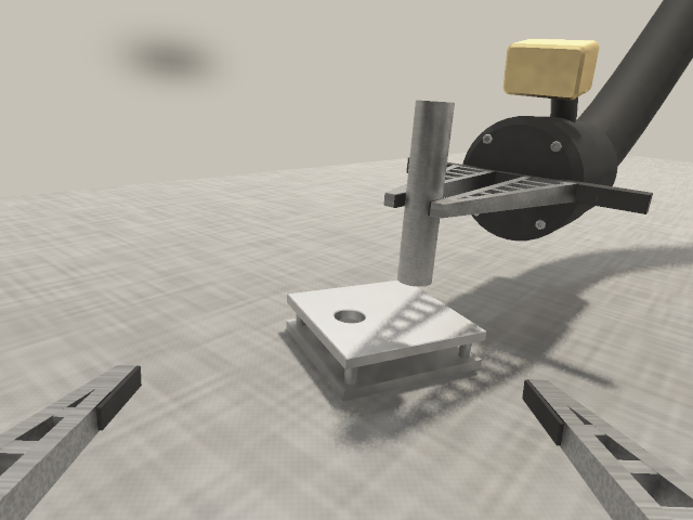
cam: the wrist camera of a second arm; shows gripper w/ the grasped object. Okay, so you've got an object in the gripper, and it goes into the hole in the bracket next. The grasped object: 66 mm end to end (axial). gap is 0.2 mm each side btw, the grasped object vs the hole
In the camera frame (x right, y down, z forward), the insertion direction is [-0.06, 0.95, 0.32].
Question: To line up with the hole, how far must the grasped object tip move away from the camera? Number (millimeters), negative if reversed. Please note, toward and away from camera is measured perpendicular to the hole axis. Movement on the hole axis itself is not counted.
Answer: +17.8
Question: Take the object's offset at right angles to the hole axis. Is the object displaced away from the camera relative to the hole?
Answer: No
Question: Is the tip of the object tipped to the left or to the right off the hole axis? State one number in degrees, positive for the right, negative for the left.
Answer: 0
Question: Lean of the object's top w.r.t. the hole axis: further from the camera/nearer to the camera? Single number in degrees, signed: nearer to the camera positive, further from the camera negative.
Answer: 0
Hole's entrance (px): (349, 315)
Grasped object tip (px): (414, 280)
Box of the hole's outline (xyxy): [334, 309, 365, 322]
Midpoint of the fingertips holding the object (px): (411, 205)
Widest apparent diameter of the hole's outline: 31 px
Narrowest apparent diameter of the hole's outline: 13 px
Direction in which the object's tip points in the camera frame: [-0.06, 0.95, 0.32]
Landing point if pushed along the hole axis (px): (407, 340)
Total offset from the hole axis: 30.8 mm
